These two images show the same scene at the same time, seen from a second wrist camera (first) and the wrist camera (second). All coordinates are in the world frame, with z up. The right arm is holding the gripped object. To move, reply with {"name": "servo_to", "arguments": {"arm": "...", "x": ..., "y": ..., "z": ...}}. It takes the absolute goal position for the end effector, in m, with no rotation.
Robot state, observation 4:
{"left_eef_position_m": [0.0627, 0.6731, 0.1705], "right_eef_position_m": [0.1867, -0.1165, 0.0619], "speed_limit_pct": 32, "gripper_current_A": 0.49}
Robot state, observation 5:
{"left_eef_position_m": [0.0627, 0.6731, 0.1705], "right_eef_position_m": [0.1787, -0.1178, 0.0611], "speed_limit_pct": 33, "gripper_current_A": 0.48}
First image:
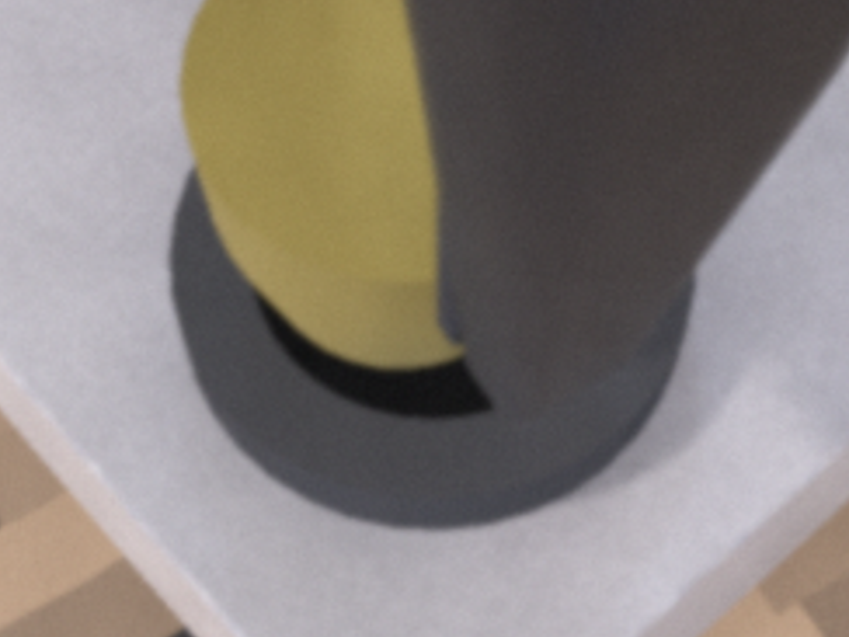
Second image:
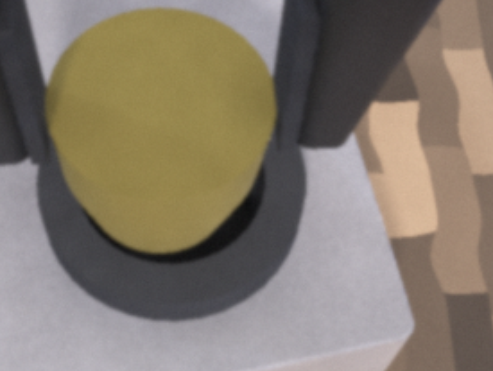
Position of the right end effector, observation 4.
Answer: [0.1867, -0.1165, 0.0619]
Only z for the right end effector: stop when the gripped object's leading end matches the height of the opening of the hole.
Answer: {"name": "servo_to", "arguments": {"arm": "right", "x": 0.1787, "y": -0.1178, "z": 0.0605}}
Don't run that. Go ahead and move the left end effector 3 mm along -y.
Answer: {"name": "servo_to", "arguments": {"arm": "left", "x": 0.0627, "y": 0.6701, "z": 0.1705}}
